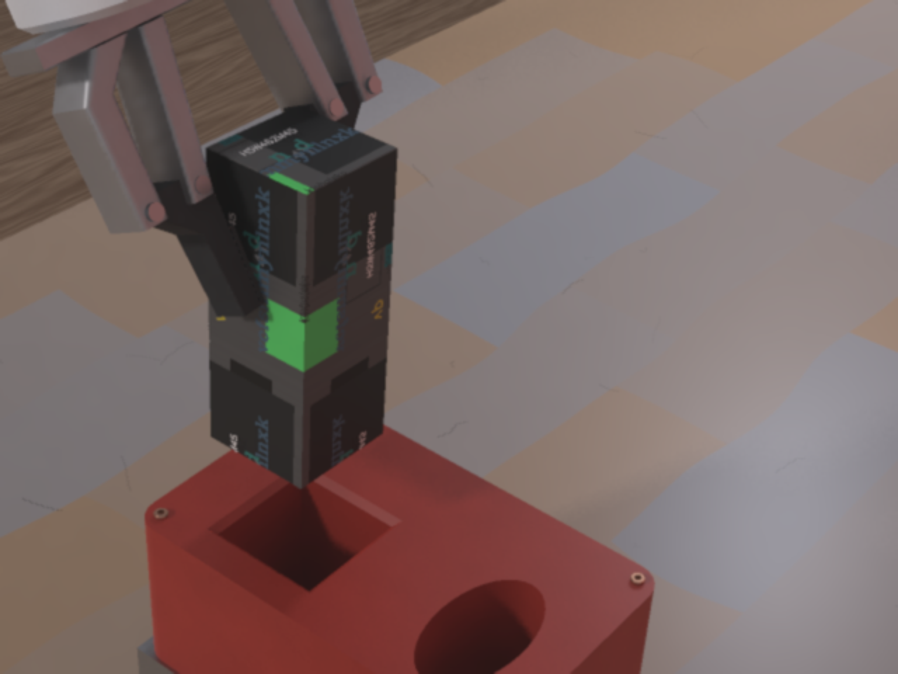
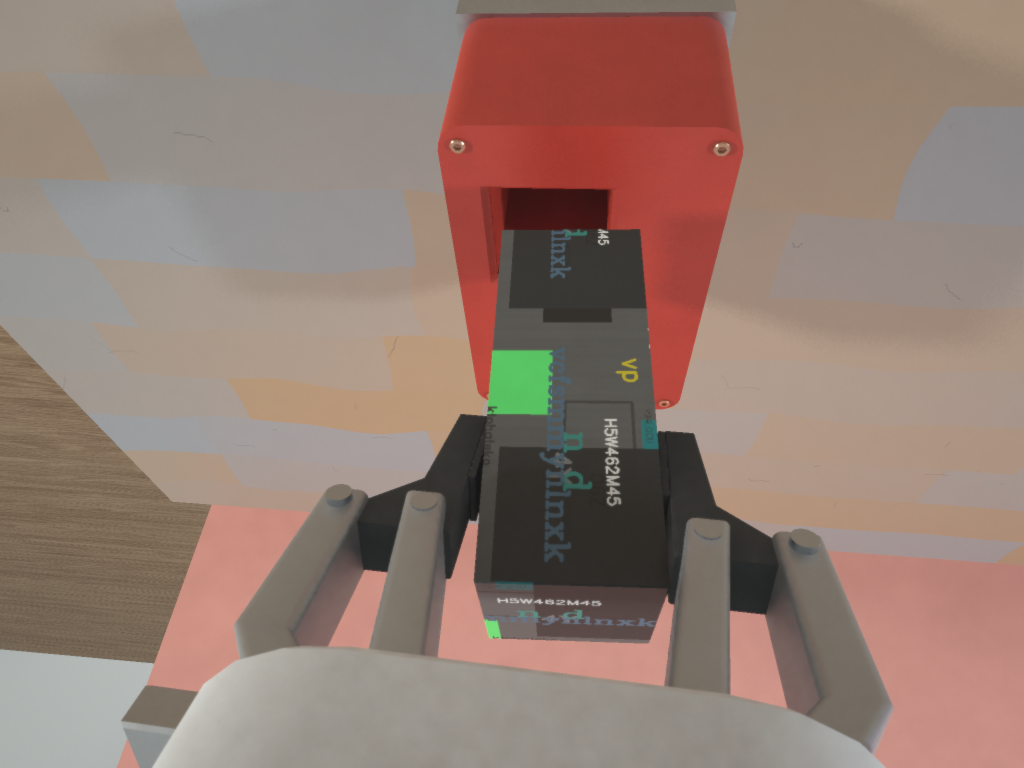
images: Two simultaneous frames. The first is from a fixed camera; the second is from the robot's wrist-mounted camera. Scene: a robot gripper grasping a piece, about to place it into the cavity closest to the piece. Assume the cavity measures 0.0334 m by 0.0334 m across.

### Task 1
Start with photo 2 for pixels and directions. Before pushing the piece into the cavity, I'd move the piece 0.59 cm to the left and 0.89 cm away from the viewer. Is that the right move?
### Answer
No. Tilt the piece's tail end 2 degrees to the left, pivoting on its leading end. Then make that move, and guide it straight in.
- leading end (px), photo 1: [297, 436]
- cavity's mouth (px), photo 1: [305, 524]
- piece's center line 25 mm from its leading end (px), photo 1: [298, 359]
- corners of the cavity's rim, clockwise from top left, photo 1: [217, 528], [301, 468], [392, 521], [309, 586]
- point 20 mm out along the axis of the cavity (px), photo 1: [305, 468]
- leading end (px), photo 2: [569, 277]
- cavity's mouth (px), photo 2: [550, 239]
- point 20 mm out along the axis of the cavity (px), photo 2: [546, 292]
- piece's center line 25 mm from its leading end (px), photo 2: [569, 354]
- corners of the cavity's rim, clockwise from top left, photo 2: [487, 192], [613, 194], [606, 282], [496, 278]
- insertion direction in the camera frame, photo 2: [0.09, -0.82, 0.56]
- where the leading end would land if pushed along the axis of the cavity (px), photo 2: [573, 217]
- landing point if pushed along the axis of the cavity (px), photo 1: [297, 499]
